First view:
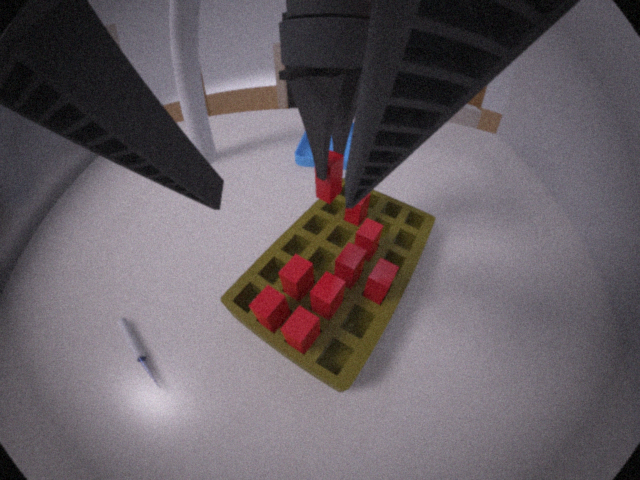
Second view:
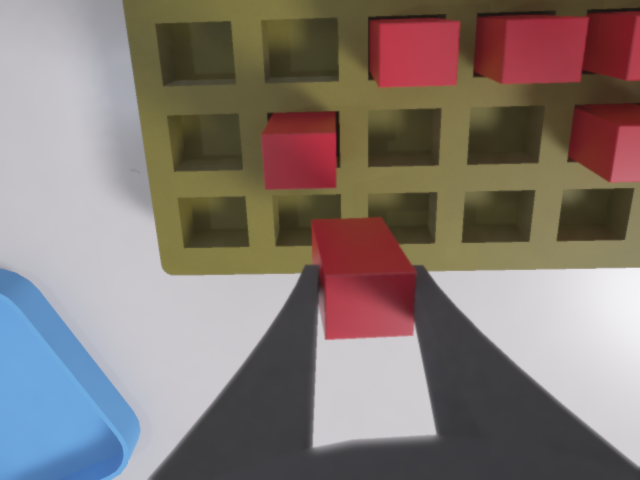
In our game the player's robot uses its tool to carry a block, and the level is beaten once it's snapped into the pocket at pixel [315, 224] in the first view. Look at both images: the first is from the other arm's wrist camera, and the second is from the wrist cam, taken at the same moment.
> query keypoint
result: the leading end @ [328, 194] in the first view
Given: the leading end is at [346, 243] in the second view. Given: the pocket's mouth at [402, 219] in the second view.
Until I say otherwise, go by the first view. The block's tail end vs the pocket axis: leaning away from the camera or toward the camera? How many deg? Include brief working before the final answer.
If it were straight, the block would be seen about 51° from end-on
It's seen about 44° from end-on
Its tail end leans 51 - 44 = 7° toward the camera, so its leading end points away from the camera
=> 7° toward

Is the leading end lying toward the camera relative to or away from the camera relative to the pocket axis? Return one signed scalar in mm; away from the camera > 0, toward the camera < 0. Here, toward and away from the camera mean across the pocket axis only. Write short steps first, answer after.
The first view: leading end at [328, 194], pocket at [315, 224]
The second view: leading end at [346, 243], pocket at [402, 219]
Let g be the gap along the axis, d the offset away from the first view's camera, and s the offset to the right in the first view
s ≈ 13.4 mm
In the first view it looks 30.0 mm out along the axis: 0.69 g + 0.72 d - 0.03 s = 30.0
In the second view it looks -18.7 mm across the axis (right is positive): -0.96 d - 0.28 s = -18.7
Solving: g = 27.8 mm, d = 15.6 mm
=> 15.6

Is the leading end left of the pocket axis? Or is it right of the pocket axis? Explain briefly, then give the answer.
Leading end at [328, 194], pocket at [315, 224]
Gap along the axis ≈ 27.7 mm
Pushed straight in, it lands at [328, 214]
Its miss has a component of 12.6 px right
Scale that way ≈ 0.94 px/mm
Offset = 12.6 / 0.94 = 13.4 mm
=> right

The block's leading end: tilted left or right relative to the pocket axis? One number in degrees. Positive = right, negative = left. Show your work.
Leading end at [328, 194]
30 mm back along its center line: [329, 171]
If it were straight, that would be at [329, 169]
The difference has a component of 0.2 px left
At about 1.09 px/mm, that's 0.2 / 1.09 = 0.2 mm
Its tail end leans asin(0.2 / 30) = 0° that way
=> 0

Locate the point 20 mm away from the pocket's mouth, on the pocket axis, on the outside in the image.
[315, 210]

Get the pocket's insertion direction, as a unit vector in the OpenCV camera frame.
[0.01, 0.64, 0.77]

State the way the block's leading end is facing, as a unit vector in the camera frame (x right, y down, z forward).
[0.02, 0.54, 0.84]

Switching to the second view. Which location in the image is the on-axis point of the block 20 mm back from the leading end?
[355, 267]

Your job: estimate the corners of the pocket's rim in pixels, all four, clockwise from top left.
[367, 193], [437, 192], [435, 243], [367, 244]

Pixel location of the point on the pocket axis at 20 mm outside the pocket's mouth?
[408, 240]

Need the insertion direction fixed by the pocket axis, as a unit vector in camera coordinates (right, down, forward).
[0.03, -0.37, 0.93]

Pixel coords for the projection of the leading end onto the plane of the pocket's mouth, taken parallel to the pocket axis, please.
[344, 213]

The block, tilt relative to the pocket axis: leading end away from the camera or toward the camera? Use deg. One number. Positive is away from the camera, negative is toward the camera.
2

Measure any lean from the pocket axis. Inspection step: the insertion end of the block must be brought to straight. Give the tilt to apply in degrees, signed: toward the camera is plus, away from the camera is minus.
2°

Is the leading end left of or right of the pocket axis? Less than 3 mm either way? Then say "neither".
left

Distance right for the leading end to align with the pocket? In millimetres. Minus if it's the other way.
19.7
